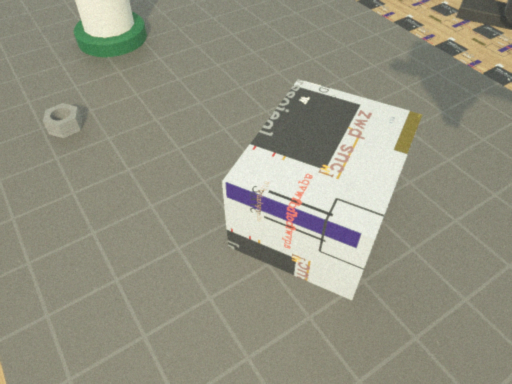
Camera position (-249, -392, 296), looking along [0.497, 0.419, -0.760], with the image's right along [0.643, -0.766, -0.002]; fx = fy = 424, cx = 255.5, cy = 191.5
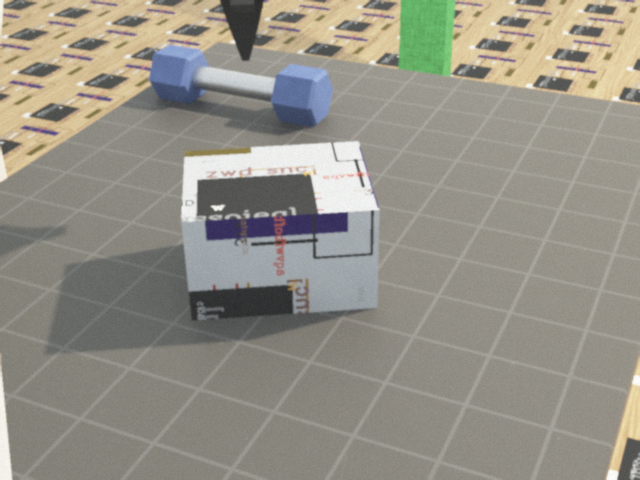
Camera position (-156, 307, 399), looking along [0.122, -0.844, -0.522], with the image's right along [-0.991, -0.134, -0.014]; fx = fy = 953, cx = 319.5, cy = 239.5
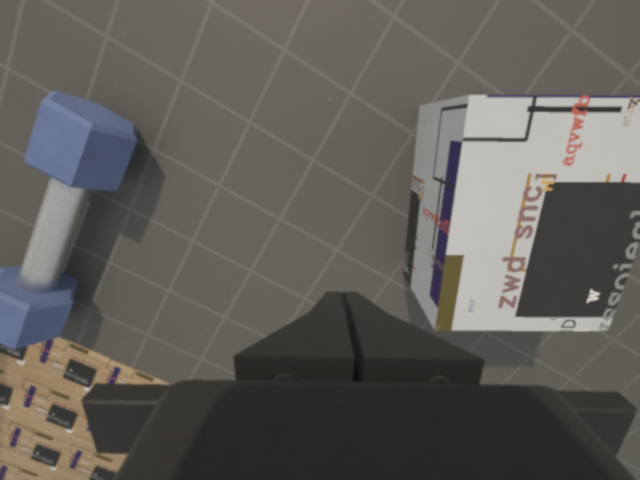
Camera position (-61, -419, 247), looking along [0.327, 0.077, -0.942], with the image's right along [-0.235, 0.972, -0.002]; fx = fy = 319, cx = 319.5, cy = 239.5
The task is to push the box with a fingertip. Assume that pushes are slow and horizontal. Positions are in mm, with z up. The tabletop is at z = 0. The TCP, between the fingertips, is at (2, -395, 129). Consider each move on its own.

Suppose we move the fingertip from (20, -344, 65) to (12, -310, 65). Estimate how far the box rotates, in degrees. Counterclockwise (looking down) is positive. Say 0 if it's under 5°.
13

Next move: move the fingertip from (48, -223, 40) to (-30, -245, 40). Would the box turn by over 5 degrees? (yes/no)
yes

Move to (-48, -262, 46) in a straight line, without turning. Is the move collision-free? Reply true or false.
false
